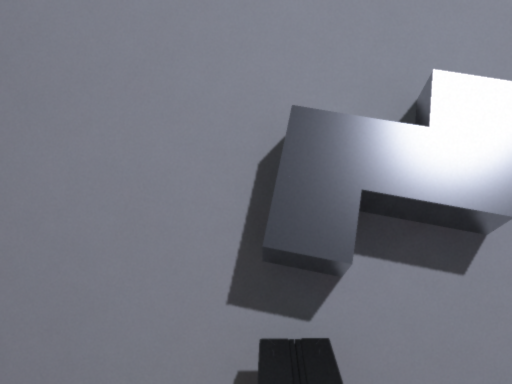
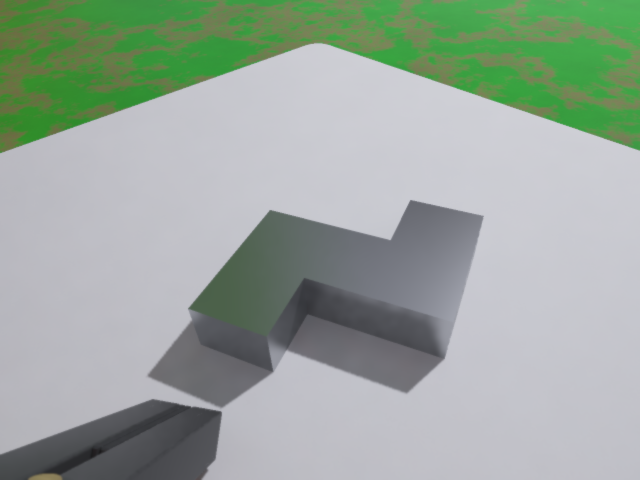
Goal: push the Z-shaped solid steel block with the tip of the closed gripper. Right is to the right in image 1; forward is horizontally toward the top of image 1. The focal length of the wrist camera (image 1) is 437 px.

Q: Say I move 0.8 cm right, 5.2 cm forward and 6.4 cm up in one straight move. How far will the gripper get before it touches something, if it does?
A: All the way

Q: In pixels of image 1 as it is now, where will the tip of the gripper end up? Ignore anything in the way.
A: (340, 94)

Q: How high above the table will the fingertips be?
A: 7.0 cm
